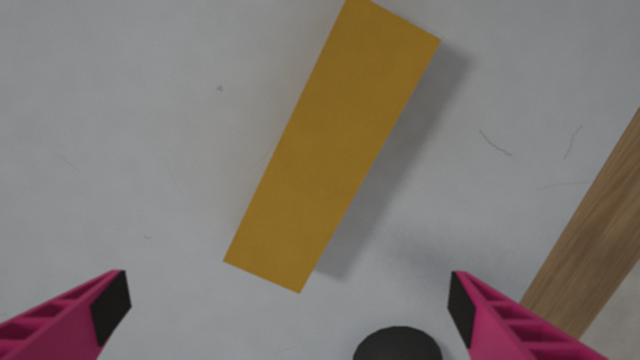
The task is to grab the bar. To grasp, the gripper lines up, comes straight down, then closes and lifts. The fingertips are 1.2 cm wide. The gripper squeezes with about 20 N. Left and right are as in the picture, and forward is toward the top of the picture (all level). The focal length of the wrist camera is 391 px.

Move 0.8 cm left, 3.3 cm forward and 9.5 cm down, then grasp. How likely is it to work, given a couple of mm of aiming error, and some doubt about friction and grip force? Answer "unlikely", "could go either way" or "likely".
unlikely

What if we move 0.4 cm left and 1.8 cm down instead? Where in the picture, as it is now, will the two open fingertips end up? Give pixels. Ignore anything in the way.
(141, 257) and (420, 258)

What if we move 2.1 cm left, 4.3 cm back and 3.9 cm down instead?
(137, 322) and (358, 323)

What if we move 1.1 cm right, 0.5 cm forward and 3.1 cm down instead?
(197, 226) and (454, 226)

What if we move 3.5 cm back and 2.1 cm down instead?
(170, 336) and (421, 337)

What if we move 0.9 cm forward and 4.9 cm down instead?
(183, 199) and (413, 199)

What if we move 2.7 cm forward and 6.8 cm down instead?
(194, 143) and (407, 143)

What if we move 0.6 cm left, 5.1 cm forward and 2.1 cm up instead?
(10, 125) and (480, 125)

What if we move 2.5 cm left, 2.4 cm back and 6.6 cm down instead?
(150, 250) and (346, 251)
